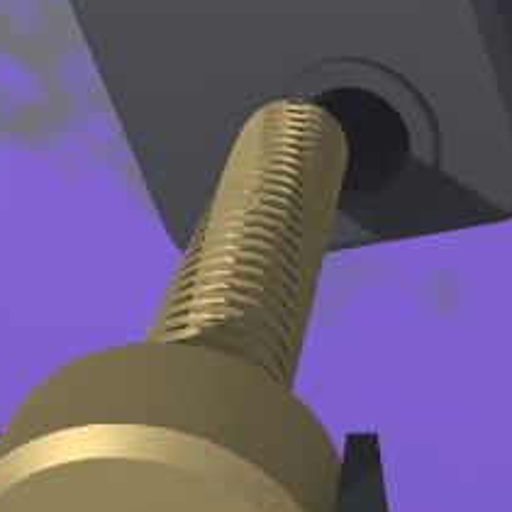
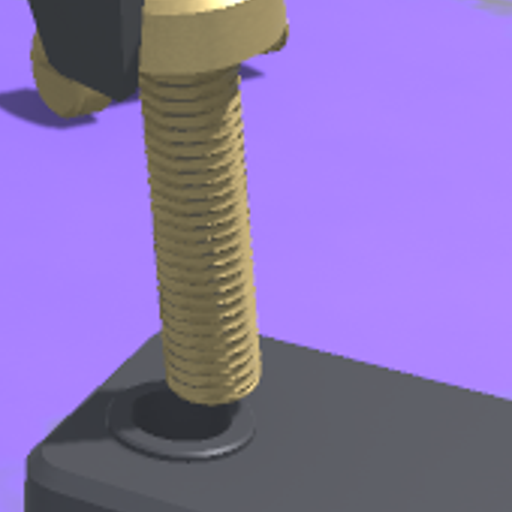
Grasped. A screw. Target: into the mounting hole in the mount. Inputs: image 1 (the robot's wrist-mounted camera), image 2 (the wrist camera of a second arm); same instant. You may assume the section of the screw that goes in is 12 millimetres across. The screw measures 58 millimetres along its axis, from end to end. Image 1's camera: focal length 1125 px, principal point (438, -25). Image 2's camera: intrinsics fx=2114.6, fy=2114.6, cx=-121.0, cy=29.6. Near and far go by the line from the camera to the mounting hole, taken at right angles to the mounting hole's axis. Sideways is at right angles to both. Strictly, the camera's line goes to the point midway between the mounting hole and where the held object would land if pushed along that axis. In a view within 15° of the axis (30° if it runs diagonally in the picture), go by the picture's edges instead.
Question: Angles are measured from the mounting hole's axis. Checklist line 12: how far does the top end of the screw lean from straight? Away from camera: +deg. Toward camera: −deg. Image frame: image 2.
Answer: -9°
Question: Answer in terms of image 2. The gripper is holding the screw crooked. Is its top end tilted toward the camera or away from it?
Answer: toward
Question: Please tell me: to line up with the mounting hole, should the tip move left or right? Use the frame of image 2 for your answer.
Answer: left
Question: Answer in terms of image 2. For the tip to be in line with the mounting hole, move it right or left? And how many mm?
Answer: left, 3.8 mm
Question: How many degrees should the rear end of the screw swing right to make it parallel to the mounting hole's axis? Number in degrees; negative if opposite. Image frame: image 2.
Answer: +6
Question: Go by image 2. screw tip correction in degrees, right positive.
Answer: -6
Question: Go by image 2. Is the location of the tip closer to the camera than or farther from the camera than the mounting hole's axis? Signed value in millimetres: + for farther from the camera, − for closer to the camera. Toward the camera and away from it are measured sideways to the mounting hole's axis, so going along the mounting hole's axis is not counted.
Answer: +4.1
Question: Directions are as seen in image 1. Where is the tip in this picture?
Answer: (294, 147)
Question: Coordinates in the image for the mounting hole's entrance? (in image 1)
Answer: (353, 140)
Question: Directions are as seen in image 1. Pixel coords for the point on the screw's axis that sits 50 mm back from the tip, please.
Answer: (171, 494)
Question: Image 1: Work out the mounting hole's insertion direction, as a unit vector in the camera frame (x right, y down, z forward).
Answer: [0.22, -0.31, 0.93]
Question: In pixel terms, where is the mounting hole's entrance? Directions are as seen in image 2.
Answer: (180, 414)
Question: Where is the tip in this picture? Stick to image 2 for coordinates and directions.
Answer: (213, 377)
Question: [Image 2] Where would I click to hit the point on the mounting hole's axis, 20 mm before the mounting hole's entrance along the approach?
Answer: (187, 268)
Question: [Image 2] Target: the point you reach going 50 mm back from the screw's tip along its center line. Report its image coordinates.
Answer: (184, 23)
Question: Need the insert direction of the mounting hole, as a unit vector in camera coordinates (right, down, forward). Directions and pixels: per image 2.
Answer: [0.01, 0.94, 0.34]
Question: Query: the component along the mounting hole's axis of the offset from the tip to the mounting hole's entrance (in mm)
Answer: 3.2 mm
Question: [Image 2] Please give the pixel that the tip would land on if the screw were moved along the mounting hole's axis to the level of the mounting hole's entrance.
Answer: (212, 400)
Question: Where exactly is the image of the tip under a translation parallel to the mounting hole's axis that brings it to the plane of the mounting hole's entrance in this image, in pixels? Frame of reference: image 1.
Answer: (304, 134)
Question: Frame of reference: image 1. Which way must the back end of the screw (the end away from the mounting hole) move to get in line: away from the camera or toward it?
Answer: Away from the camera
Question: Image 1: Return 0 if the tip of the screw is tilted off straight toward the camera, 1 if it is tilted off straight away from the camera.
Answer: 1
